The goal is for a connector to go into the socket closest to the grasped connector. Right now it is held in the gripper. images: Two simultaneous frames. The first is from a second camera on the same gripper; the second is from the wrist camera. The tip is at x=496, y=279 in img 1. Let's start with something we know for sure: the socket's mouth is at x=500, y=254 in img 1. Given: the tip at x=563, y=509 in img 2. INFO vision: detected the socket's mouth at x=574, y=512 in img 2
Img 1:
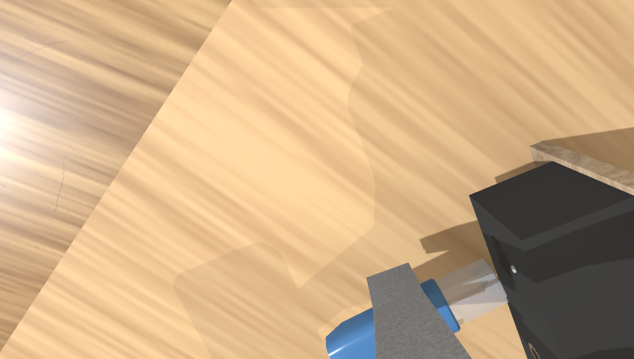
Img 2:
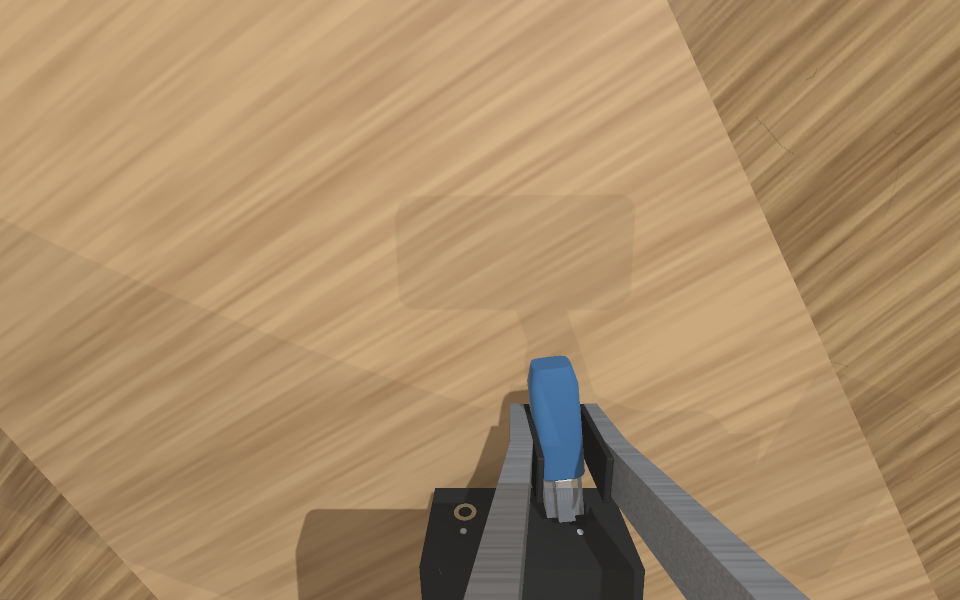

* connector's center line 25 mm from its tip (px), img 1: x=415, y=318
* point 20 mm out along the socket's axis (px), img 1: x=433, y=280
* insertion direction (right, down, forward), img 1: [0.92, -0.39, -0.09]
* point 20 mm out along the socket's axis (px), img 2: x=576, y=459
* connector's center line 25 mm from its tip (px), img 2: x=557, y=440
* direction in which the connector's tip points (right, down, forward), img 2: [0.13, 0.97, 0.22]
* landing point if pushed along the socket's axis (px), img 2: x=563, y=520
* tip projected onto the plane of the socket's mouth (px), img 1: x=510, y=273
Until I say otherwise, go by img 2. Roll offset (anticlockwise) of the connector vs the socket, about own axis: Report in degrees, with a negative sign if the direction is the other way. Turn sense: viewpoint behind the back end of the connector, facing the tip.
3
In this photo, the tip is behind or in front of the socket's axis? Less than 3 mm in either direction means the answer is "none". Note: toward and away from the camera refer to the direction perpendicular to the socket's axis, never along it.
in front
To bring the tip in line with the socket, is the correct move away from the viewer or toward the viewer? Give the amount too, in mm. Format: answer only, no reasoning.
4.4 mm away
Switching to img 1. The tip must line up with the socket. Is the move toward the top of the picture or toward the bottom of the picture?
up
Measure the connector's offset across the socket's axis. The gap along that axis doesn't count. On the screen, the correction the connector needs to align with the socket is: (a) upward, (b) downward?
(a) upward
